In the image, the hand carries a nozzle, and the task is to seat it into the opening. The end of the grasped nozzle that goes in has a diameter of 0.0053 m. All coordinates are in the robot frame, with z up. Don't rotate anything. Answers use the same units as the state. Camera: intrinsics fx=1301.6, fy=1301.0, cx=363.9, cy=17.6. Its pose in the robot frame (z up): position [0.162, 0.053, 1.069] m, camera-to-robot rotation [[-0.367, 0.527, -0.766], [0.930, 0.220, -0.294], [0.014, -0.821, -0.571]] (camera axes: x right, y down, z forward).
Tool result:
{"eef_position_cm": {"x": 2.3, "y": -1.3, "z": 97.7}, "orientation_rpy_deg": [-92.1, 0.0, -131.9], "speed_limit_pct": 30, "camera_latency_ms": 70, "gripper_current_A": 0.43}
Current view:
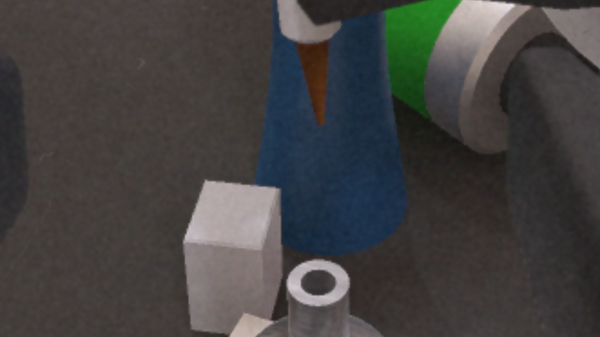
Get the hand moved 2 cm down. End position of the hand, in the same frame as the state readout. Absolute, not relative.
{"x": 2.3, "y": -1.3, "z": 95.7}

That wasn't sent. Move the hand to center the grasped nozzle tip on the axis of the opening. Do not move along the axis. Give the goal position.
{"x": 2.2, "y": -1.4, "z": 97.7}
